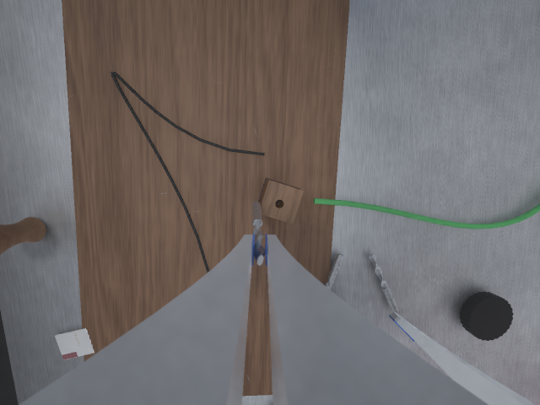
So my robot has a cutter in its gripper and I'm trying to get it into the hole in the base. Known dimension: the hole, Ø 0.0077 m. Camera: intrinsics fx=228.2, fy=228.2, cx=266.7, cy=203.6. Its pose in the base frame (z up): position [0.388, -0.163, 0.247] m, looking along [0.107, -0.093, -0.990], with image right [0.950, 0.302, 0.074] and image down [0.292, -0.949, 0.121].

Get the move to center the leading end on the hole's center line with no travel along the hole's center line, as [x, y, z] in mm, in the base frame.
[20.5, 5.9, 0.0]
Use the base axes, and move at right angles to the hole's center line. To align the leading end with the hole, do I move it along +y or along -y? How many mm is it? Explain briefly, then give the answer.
Move right ≈ 21.3 mm, along [0.95, 0.30, 0.00]
Move down in the image ≈ 0.6 mm, along [0.30, -0.95, 0.00]
y: 21.3 × 0.3 + 0.6 × -0.95 = 5.8 mm
Answer: +y, 5.8 mm
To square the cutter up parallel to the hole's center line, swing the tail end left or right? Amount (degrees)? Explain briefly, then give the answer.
Leading end at [256, 204]
50 mm back along its center line: [258, 236]
If it were straight, that would be at [258, 214]
The difference has a component of 0.5 px right
At about 1.56 px/mm, that's 0.5 / 1.56 = 0.3 mm
Its tail end leans asin(0.3 / 50) = 0° that way
Answer: 0 degrees
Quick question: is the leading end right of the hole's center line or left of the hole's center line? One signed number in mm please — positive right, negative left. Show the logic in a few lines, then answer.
Leading end at [256, 204], hole at [279, 203]
Gap along the axis ≈ 9.7 mm
Pushed straight in, it lands at [255, 203]
Its miss has a component of 23.7 px left
Scale that way ≈ 1.11 px/mm
Offset = 23.7 / 1.11 = 21.4 mm
Answer: -21.4
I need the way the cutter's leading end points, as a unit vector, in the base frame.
[-0.10, 0.28, -0.95]
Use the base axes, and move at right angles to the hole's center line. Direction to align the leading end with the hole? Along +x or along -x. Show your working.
Move right ≈ 21.3 mm, along [0.95, 0.30, 0.00]
Move down in the image ≈ 0.6 mm, along [0.30, -0.95, 0.00]
x: 21.3 × 0.95 + 0.6 × 0.3 = 20.4 mm
Answer: +x
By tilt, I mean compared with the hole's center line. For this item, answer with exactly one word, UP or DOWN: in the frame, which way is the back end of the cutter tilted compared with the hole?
DOWN
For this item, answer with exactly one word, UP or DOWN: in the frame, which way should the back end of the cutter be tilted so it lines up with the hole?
UP
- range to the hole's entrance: 20.6 cm
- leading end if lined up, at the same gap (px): [280, 205]
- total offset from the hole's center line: 21.3 mm
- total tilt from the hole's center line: 17 degrees
